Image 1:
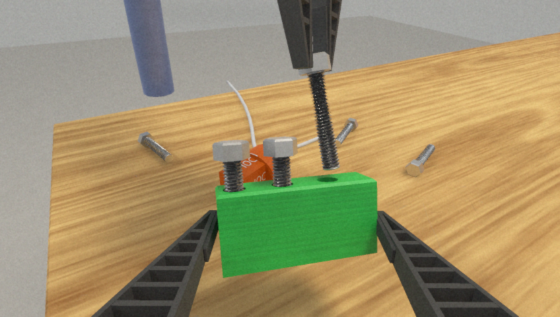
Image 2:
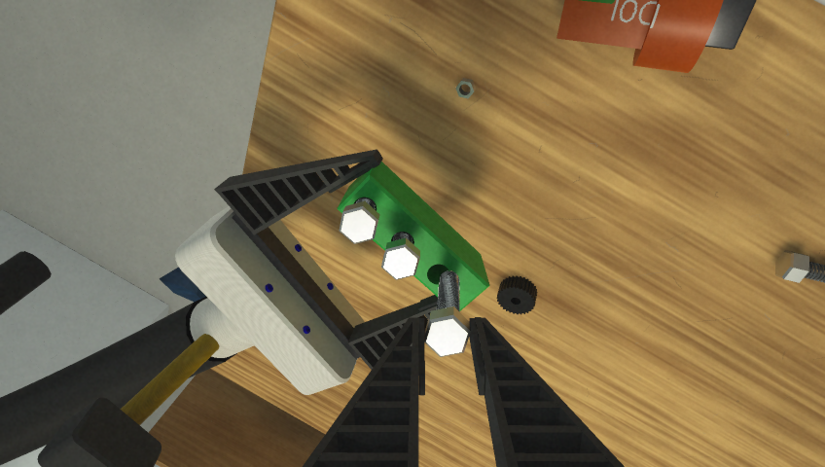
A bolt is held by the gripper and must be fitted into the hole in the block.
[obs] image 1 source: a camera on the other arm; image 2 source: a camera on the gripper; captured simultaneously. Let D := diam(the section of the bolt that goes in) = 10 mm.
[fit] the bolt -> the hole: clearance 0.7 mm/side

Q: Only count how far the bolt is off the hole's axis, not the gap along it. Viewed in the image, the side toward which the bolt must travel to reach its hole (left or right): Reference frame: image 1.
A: Left

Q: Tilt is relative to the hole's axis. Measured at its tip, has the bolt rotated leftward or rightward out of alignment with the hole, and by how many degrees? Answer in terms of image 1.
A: Rightward, 8°

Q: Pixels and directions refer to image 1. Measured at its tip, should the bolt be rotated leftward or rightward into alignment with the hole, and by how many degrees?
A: Leftward, 8°

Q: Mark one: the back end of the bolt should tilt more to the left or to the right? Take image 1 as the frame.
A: right

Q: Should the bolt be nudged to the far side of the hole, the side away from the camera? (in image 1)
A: No
